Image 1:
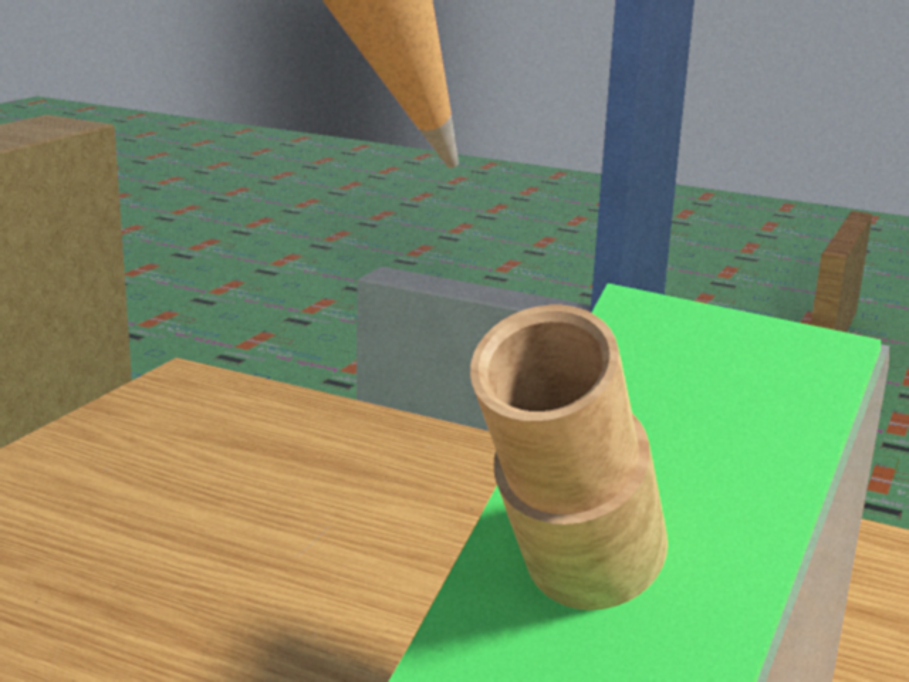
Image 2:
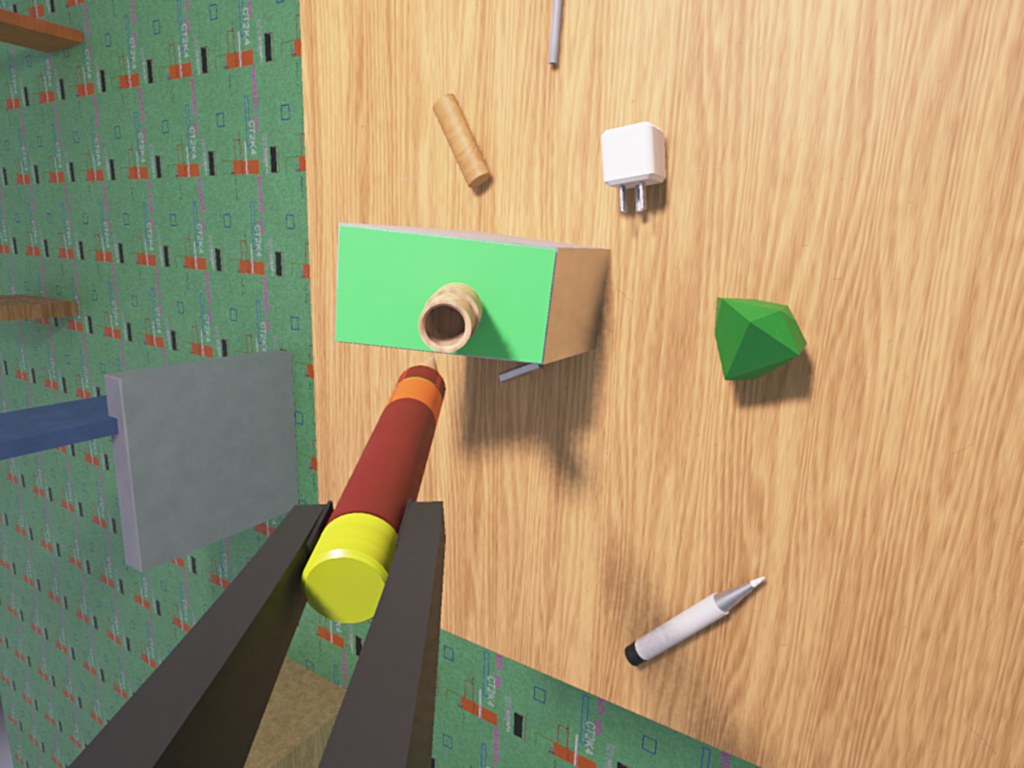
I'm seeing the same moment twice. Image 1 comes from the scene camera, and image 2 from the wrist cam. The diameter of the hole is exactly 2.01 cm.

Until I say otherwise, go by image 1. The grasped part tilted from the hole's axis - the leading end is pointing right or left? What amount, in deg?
5° right
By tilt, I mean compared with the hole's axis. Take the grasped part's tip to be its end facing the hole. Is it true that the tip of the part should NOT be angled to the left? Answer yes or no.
no
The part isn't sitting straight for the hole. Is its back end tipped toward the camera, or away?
Away
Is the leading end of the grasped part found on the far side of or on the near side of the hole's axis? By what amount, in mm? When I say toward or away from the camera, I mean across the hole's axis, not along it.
3.1 mm to the far side
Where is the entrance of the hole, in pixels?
(543, 360)
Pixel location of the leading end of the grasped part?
(452, 164)
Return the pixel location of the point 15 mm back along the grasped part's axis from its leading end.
(417, 82)
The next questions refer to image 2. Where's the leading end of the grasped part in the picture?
(432, 358)
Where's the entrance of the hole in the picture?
(444, 326)
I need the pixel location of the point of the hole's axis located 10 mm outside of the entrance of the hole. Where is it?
(442, 330)
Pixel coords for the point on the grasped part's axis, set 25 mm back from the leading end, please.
(424, 379)
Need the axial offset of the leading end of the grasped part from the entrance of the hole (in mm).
43.7
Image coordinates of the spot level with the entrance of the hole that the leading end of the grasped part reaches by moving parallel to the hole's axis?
(444, 338)
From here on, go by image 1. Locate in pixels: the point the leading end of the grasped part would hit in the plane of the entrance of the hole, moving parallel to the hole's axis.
(511, 355)
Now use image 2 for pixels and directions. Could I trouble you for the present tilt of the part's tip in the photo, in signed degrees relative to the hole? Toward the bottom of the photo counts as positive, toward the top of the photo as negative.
-5°
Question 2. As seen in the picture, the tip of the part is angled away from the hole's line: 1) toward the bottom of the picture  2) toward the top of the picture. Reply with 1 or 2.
2
